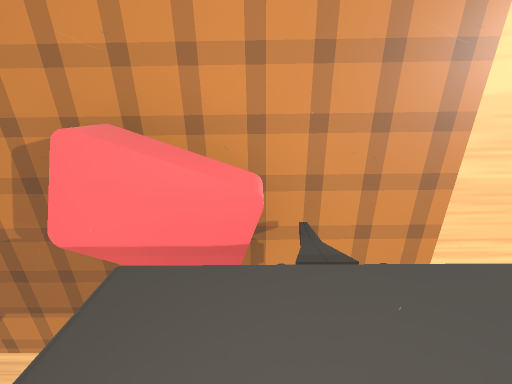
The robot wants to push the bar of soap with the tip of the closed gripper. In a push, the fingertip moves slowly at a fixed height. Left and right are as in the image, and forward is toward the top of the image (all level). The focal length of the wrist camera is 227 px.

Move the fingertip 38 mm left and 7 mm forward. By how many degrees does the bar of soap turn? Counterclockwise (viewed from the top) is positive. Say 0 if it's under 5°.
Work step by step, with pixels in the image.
The push goes from (302, 225) to (233, 214).
In the image, it goes mostly left.
The center of mass is at (164, 208). Projected to the push's height, it's at (167, 204).
The push's line passes through the center of mass.
Pushing left, through the center of mass, slides it with almost no turn.
Answer: 0
